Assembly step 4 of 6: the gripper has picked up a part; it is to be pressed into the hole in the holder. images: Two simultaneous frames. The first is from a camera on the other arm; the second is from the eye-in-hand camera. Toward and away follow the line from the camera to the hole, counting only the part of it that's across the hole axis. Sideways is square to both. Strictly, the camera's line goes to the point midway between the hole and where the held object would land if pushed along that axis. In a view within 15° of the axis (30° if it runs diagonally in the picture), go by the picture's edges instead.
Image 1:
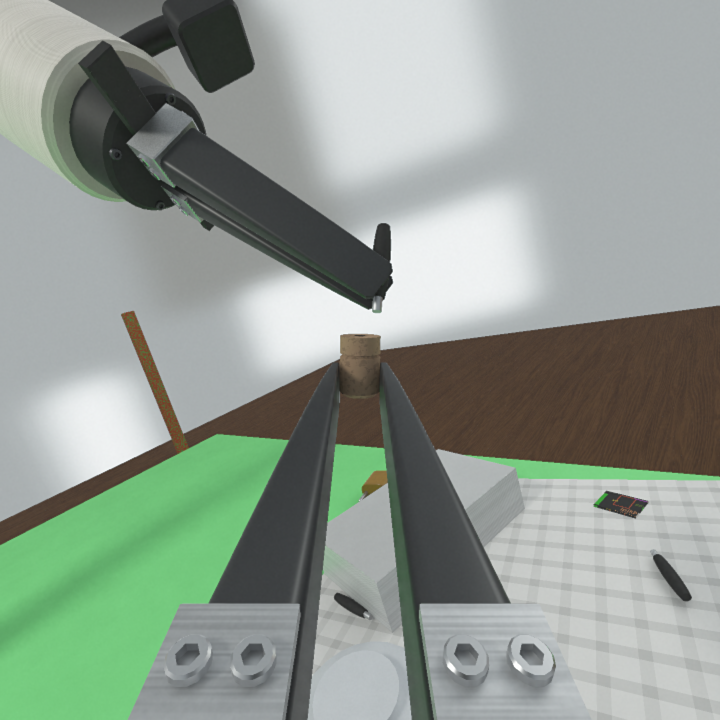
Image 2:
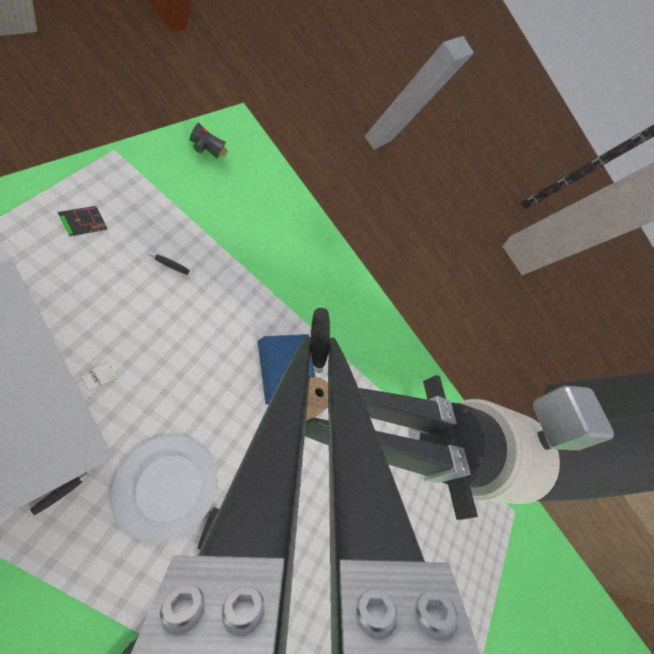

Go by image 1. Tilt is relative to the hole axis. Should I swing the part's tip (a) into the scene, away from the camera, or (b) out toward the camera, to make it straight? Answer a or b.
a
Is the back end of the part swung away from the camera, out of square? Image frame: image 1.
Yes
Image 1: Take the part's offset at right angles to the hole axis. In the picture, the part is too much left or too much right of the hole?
Too much right
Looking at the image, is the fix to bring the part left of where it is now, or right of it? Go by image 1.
The fix is to bring it left.
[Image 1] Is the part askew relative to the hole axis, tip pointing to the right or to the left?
Left
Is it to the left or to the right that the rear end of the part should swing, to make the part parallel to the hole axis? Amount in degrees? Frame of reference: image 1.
4° left
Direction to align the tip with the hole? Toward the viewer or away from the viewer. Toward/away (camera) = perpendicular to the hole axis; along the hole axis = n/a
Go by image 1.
Toward
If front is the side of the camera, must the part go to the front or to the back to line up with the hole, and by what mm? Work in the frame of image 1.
To the front, 5 mm.
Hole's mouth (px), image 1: (360, 335)
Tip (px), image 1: (376, 311)
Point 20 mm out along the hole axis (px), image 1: (361, 283)
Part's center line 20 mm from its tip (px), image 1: (380, 267)
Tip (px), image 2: (319, 369)
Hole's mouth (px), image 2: (319, 392)
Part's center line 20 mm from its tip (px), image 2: (320, 344)
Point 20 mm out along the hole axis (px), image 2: (341, 373)
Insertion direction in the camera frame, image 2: [-0.48, 0.52, 0.70]
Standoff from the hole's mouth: 9 mm
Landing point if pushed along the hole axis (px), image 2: (310, 378)
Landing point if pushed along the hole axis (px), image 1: (376, 334)
